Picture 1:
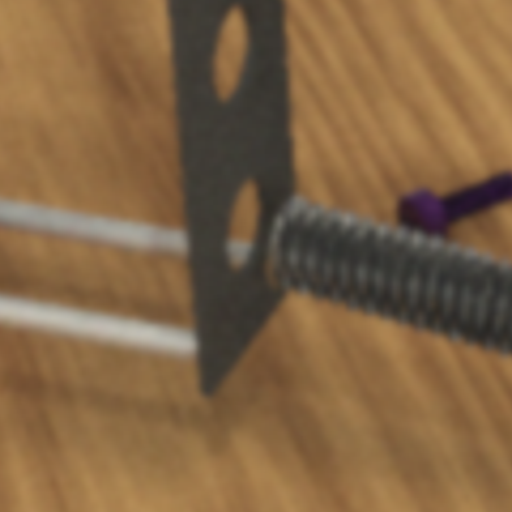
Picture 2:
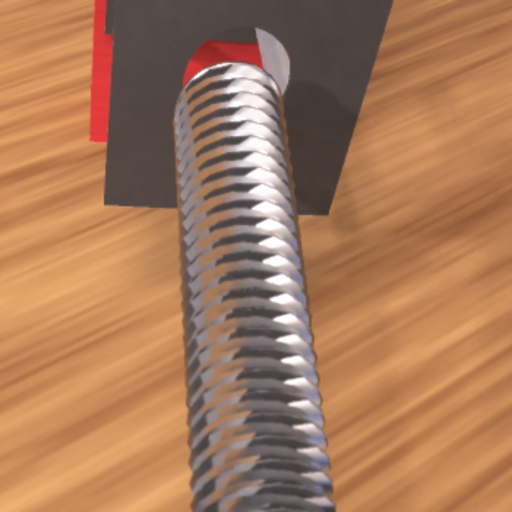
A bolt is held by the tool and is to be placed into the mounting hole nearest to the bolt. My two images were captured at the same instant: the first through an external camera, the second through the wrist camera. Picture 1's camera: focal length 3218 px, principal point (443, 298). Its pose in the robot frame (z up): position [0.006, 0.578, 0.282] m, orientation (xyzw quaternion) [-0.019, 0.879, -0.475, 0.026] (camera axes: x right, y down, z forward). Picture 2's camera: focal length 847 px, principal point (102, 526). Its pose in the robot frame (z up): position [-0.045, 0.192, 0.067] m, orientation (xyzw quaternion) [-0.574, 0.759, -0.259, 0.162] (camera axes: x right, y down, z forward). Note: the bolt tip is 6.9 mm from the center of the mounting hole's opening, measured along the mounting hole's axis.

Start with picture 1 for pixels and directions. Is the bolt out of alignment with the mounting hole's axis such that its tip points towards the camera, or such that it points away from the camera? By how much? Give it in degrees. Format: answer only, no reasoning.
Towards, 5°

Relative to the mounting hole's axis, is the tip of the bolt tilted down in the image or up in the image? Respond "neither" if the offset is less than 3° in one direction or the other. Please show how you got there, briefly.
Tip at (282, 240)
30 mm back along its center line: (454, 292)
If it were straight, that would be at (455, 271)
The difference has a component of 21.2 px down in the image
At about 6.22 px/mm, that's 21.2 / 6.22 = 3.4 mm
Its tail end leans asin(3.4 / 30) = 7° that way, so its tip points up in the image
Final answer: Up

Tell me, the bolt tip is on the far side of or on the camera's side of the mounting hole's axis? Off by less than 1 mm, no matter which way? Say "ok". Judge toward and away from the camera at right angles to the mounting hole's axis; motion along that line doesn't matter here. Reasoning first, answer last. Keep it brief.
Picture 1: tip at (282, 240), mounting hole at (249, 227)
Picture 2: tip at (227, 107), mounting hole at (236, 83)
Let g be the gap along the axis, d the offset away from picture 1's camera, and s the offset downward in picture 1
s ≈ 1.2 mm
In picture 1 it looks 5.8 mm out along the axis: 0.93 g + 0.36 d = 5.8
In picture 2 it looks -1.9 mm across the axis (right is positive): 0.59 d - 0.81 s = -1.9
Solving: g = 6.8 mm, d = -1.6 mm
Final answer: Camera's side
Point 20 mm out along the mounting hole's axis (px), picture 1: (362, 246)
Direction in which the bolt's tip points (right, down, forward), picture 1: [-0.93, -0.28, 0.22]
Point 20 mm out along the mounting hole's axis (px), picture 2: (249, 158)
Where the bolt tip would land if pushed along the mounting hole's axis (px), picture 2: (223, 84)
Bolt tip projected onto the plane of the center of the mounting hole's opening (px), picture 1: (244, 233)

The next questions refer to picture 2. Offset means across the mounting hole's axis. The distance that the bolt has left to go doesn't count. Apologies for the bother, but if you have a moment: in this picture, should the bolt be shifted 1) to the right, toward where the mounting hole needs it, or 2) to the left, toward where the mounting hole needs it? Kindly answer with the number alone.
1

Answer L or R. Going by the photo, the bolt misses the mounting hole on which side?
L
